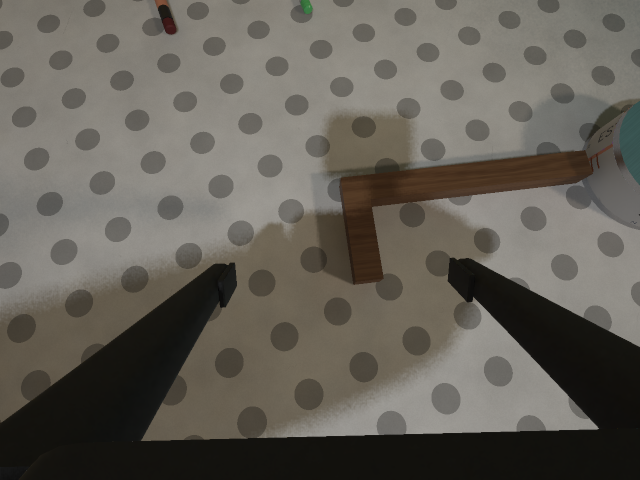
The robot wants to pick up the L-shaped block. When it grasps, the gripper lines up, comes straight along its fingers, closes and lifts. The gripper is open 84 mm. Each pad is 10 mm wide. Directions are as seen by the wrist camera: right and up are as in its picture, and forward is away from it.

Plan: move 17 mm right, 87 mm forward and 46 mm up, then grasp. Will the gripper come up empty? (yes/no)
yes
